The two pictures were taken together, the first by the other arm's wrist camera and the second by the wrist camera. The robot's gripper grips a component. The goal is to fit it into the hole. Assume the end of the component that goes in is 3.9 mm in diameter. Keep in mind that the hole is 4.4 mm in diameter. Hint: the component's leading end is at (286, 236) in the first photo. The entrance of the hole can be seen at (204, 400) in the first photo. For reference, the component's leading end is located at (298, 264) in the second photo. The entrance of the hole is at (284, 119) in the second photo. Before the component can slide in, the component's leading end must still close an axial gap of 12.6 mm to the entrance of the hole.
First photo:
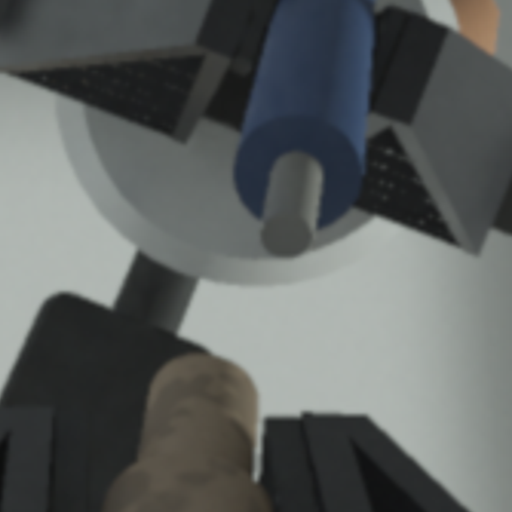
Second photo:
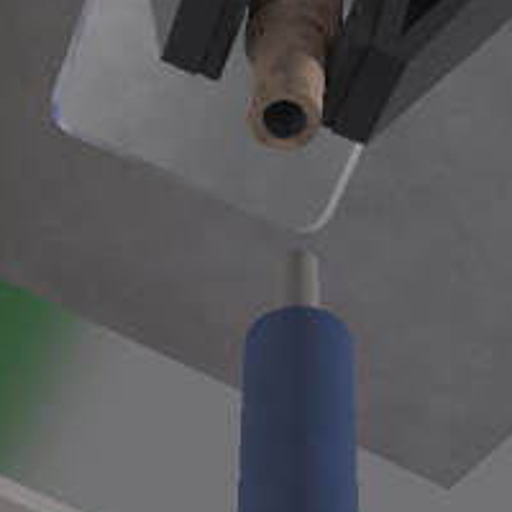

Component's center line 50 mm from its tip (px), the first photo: (322, 27)
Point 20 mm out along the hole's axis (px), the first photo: (221, 263)
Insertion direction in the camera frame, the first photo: [-0.15, 0.45, -0.88]
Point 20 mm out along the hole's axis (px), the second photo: (269, 252)
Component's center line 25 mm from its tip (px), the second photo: (298, 458)
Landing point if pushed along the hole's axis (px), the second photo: (305, 183)
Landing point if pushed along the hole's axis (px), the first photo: (282, 322)
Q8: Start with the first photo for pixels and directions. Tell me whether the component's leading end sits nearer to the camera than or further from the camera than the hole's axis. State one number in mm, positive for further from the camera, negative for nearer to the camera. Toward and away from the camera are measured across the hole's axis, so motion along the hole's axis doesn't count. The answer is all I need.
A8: -6.4
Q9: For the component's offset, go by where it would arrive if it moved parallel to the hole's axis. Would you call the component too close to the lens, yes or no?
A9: Yes
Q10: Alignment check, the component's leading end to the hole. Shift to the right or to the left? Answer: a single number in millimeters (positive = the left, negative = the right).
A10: +4.7
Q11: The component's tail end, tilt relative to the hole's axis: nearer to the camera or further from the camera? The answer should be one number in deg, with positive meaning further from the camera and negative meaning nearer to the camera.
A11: +1
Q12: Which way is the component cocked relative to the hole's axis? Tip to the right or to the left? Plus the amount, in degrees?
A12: Left, 3°
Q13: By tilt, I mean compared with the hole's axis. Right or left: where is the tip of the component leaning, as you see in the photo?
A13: left
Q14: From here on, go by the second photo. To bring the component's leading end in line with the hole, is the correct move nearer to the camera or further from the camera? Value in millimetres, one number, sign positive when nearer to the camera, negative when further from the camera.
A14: +7.5
